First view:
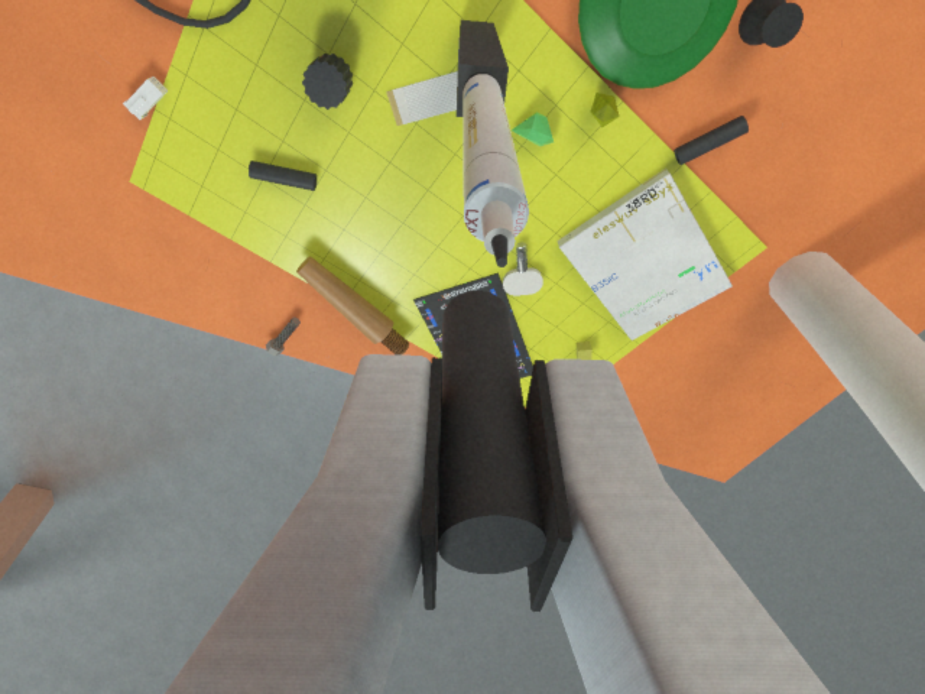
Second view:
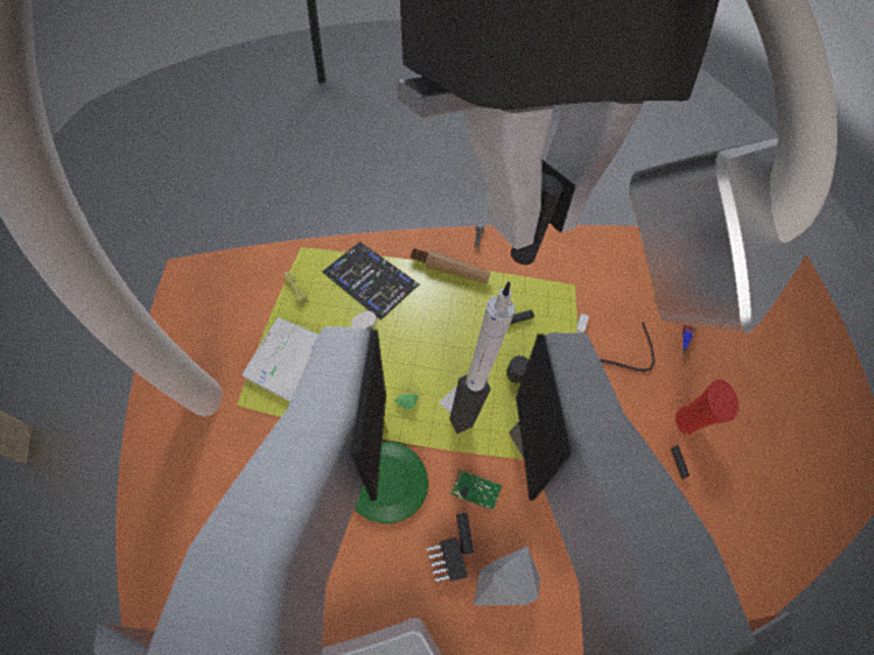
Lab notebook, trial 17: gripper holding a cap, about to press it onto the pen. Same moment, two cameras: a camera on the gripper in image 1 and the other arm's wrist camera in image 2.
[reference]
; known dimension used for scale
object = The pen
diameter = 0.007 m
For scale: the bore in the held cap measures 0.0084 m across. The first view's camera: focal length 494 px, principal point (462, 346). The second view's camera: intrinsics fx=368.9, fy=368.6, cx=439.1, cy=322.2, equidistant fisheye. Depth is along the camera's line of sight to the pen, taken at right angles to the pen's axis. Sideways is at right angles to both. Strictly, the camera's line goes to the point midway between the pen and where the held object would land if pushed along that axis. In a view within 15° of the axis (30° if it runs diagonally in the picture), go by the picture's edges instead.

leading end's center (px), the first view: (476, 318)
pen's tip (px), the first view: (501, 262)
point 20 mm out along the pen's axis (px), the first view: (509, 327)
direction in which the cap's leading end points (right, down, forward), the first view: [-0.02, -0.62, 0.79]
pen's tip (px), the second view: (508, 283)
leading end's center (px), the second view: (522, 255)
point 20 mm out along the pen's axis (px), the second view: (517, 254)
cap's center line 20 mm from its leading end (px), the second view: (533, 224)
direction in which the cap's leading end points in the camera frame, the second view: [-0.04, 0.47, 0.88]
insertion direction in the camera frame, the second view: [-0.04, 0.51, 0.86]
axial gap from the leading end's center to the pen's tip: 15.5 mm
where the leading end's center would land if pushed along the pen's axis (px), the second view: (515, 276)
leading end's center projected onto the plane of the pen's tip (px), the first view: (474, 269)
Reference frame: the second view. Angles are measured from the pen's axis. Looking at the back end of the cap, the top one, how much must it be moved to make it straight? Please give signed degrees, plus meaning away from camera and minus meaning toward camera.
+2°
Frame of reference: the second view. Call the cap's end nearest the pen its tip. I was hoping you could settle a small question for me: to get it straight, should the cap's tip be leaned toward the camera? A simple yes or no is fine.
Yes
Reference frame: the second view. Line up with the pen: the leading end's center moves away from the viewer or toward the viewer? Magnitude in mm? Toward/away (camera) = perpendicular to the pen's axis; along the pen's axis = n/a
5.0 mm toward
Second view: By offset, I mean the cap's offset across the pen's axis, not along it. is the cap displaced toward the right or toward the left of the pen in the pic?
toward the right
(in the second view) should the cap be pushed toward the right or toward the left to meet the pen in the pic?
toward the left
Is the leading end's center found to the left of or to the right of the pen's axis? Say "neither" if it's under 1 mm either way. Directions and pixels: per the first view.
left
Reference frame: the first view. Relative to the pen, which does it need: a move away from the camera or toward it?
toward
